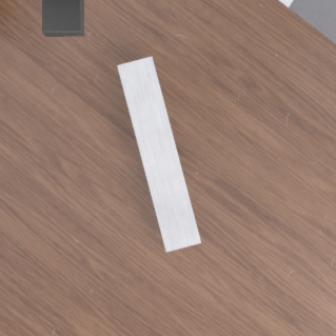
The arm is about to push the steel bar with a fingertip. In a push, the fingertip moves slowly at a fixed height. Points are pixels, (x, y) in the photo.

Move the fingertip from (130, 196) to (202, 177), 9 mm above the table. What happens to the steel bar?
It slides, and turns counterclockwise by about 30° (seen from above).

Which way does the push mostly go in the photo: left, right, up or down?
right
